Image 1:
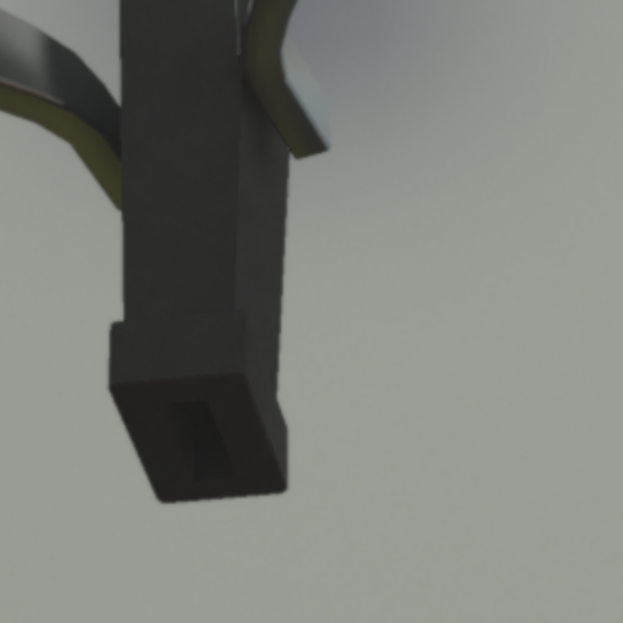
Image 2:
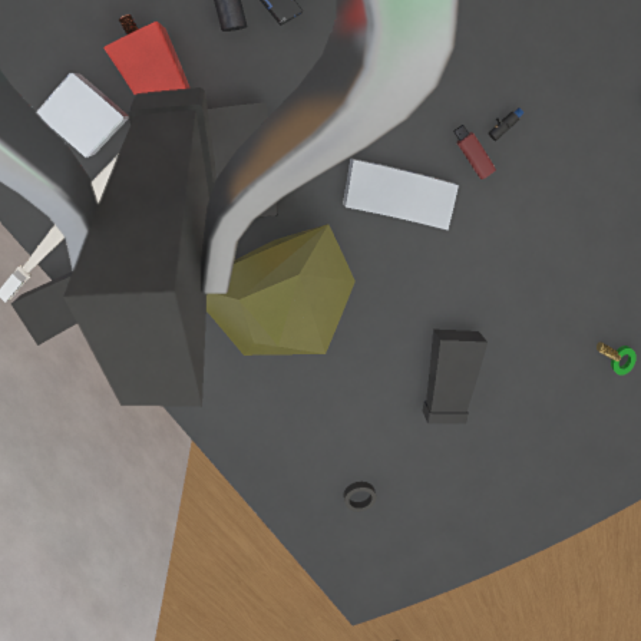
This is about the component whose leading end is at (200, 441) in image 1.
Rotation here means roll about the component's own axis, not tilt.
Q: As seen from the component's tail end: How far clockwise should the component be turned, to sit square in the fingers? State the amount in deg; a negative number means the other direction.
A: 11
